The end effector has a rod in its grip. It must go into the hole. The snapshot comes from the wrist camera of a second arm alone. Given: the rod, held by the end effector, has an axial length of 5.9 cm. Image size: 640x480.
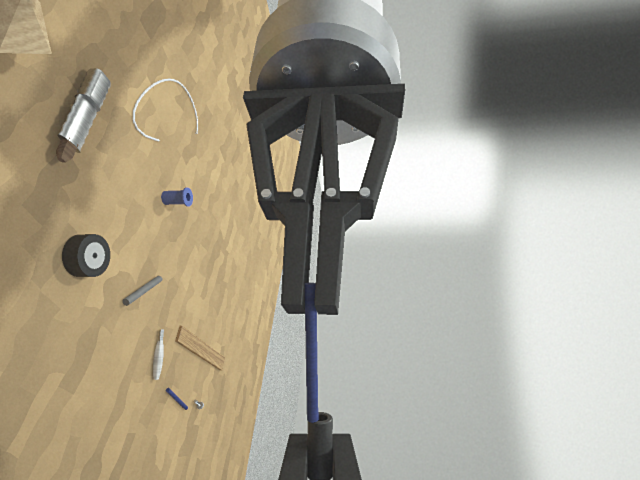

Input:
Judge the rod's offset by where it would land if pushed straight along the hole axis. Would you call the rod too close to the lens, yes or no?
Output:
Yes
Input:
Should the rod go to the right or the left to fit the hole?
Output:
It should go to the right.
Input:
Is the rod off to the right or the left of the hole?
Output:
It's off to the left.
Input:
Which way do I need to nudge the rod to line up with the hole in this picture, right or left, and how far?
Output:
Right, 3.2 mm
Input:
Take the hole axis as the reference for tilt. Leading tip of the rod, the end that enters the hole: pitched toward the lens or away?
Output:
Away
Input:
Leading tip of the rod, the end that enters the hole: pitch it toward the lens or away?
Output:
Toward the lens
